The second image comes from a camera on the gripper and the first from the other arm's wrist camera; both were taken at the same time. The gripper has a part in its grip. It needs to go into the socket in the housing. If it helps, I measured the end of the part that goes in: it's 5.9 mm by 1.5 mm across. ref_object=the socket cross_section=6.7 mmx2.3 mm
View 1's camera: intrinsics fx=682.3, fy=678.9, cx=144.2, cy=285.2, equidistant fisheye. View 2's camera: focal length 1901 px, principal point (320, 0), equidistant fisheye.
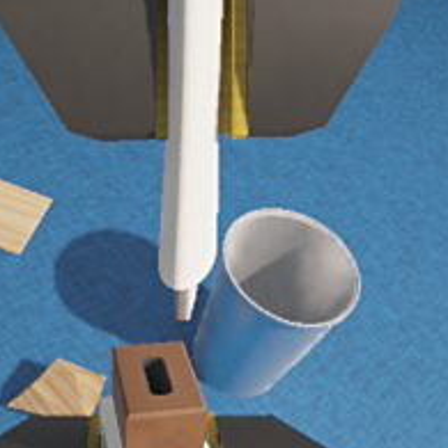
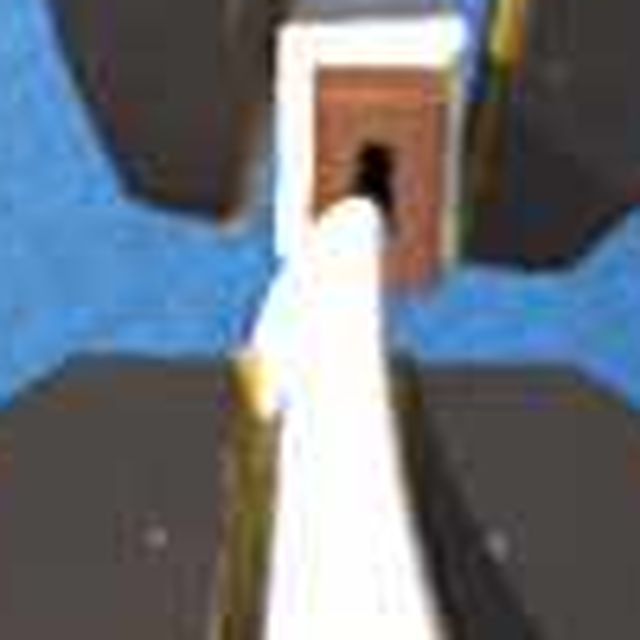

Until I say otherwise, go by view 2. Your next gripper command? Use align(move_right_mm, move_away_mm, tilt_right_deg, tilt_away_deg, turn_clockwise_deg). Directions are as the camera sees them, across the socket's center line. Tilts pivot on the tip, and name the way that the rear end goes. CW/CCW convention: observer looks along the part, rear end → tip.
align(3.7, -2.3, -1, 2, -21)
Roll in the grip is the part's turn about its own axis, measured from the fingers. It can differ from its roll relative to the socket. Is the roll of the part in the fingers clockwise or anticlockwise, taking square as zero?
Clockwise
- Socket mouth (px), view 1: (156, 375)
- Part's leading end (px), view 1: (185, 305)
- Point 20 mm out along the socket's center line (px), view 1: (161, 210)
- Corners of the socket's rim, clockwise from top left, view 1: (141, 358), (161, 356), (172, 392), (151, 395)
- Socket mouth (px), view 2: (375, 196)
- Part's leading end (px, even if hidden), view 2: (317, 278)
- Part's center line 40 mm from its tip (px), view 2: (335, 622)
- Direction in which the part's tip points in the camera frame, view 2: [-0.02, -0.20, 0.98]
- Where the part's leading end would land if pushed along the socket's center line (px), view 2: (317, 233)
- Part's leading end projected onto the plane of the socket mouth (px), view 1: (182, 358)
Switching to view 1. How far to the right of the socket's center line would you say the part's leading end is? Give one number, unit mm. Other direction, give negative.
3
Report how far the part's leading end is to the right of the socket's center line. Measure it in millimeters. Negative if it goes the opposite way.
3
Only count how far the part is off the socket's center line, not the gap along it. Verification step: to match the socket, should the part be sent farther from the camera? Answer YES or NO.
NO
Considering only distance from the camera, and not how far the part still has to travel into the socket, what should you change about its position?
Move it closer to the camera
